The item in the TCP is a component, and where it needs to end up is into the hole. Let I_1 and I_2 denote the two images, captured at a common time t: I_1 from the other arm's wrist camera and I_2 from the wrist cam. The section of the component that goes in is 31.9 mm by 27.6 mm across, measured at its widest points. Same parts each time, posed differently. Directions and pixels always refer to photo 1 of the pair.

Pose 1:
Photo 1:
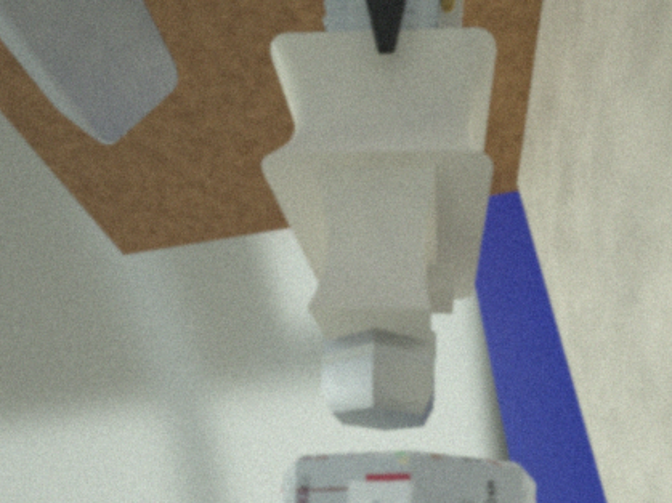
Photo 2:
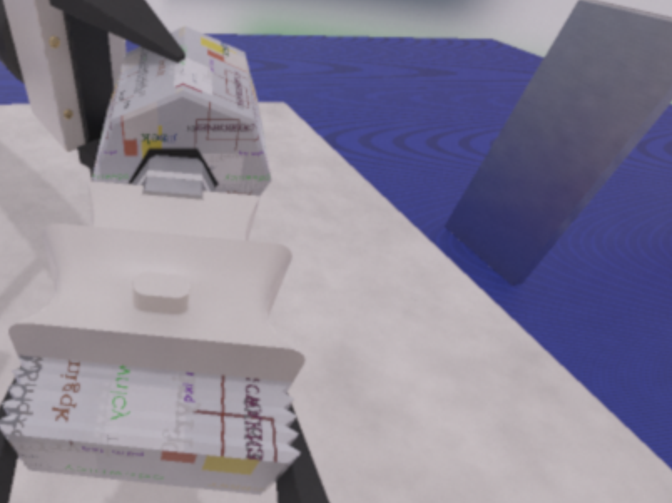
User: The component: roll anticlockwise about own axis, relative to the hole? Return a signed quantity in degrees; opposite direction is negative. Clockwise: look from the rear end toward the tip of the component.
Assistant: -4
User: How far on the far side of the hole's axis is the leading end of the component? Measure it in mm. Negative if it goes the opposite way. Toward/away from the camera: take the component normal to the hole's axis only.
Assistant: 1.1
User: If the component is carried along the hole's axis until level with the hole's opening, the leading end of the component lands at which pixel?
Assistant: (377, 472)

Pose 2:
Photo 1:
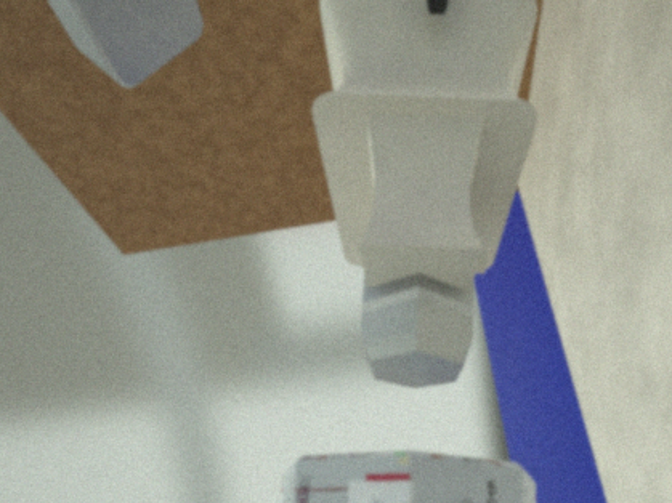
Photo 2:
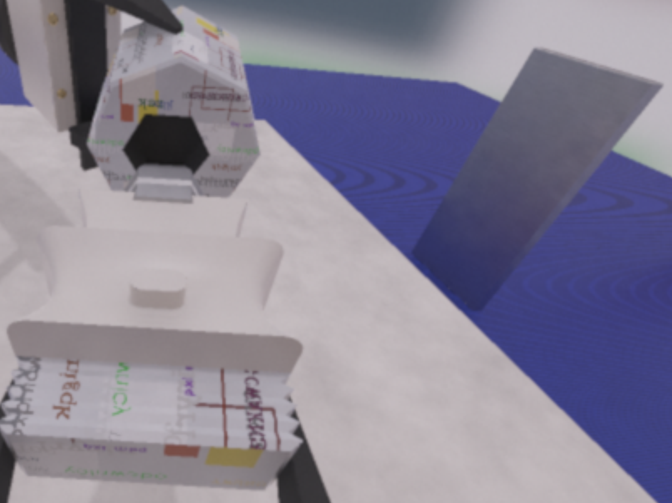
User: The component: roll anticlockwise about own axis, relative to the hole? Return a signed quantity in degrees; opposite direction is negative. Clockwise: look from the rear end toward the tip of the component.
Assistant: 0
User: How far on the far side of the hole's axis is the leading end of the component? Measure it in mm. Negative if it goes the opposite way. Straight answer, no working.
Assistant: 0.0
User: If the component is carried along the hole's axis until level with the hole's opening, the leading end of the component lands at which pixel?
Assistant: (412, 472)

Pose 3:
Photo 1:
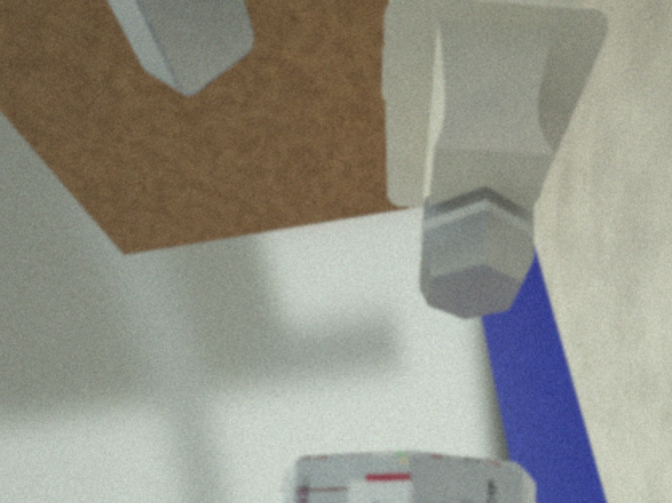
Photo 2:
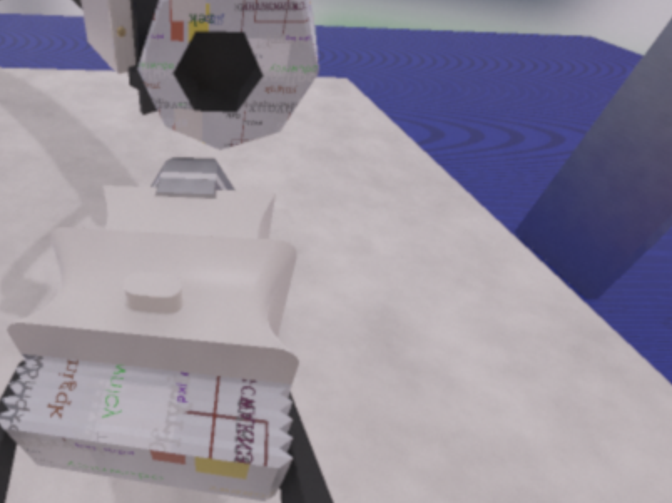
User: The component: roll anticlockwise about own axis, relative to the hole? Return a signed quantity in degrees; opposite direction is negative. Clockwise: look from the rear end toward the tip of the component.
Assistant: 2
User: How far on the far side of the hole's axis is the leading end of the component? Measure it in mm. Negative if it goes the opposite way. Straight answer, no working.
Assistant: -1.3
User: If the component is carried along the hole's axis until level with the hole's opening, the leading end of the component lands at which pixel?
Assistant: (469, 473)

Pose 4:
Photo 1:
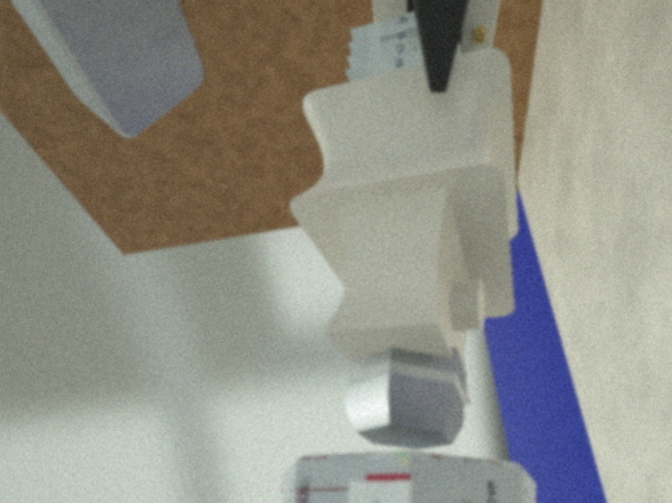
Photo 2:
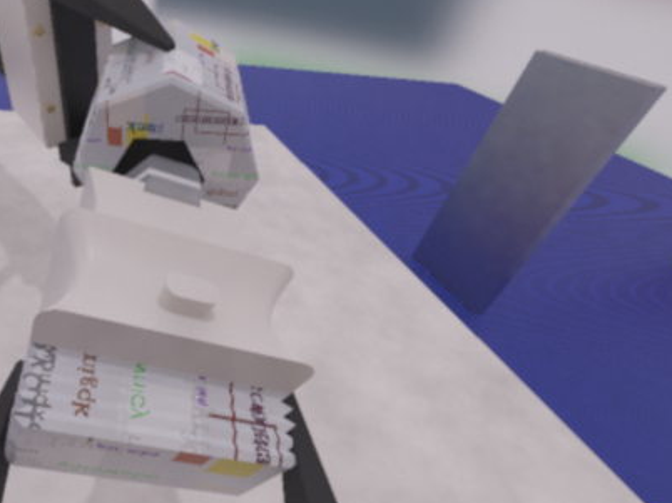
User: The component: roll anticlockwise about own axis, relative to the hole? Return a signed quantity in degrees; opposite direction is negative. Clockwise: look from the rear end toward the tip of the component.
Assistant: -16
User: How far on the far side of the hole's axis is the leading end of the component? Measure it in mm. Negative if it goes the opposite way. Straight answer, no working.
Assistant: 1.4
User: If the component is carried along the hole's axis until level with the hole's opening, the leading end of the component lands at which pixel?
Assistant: (403, 473)

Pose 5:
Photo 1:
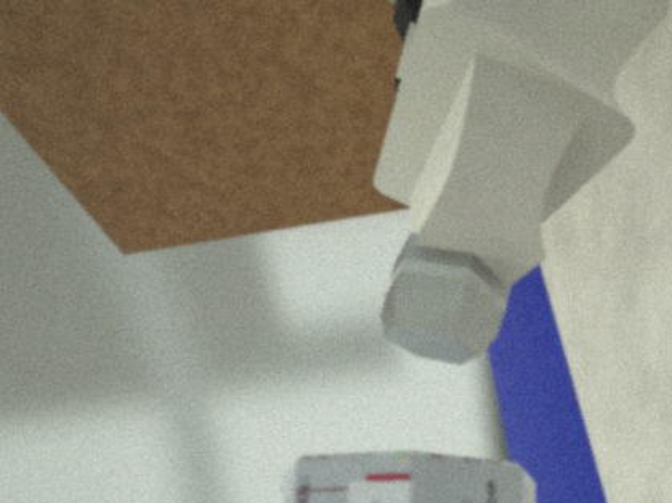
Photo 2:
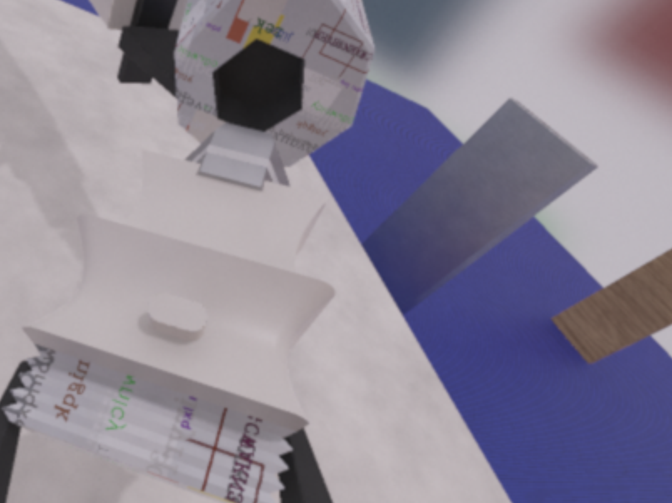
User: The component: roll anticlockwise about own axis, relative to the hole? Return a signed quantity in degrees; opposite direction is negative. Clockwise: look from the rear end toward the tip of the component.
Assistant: 16
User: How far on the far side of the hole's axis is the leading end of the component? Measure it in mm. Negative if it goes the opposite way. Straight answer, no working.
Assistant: -2.8
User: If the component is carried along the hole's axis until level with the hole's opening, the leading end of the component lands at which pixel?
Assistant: (427, 471)
